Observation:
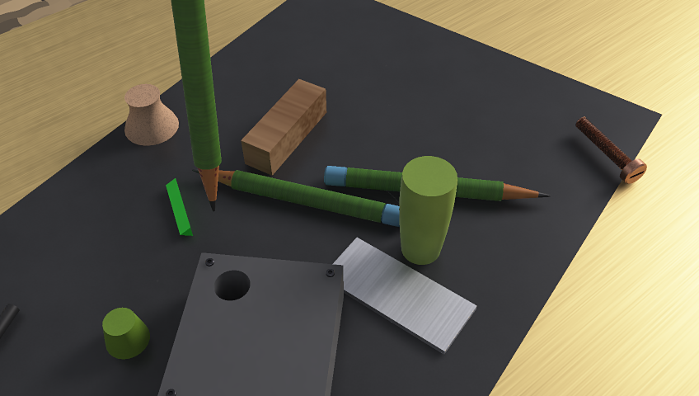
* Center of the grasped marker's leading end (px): x=213, y=210
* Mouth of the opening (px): x=232, y=285
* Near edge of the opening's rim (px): x=235, y=299
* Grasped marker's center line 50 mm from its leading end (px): x=201, y=112
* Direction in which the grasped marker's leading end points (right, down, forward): [-0.03, 0.76, 0.65]
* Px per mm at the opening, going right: 2.2
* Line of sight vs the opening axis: 35°
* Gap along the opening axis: 43.0 mm
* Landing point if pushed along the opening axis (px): x=227, y=268
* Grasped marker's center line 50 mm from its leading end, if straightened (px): x=193, y=125
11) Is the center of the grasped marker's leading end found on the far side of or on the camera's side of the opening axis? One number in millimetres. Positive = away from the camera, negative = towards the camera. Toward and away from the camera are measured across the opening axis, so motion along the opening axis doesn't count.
10.1
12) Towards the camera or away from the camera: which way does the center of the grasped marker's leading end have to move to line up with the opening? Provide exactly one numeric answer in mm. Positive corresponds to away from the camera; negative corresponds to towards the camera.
-10.1
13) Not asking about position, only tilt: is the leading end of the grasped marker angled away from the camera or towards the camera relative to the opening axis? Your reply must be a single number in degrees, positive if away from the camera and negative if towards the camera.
-8
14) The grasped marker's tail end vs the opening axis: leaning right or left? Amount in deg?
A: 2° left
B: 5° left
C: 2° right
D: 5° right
D
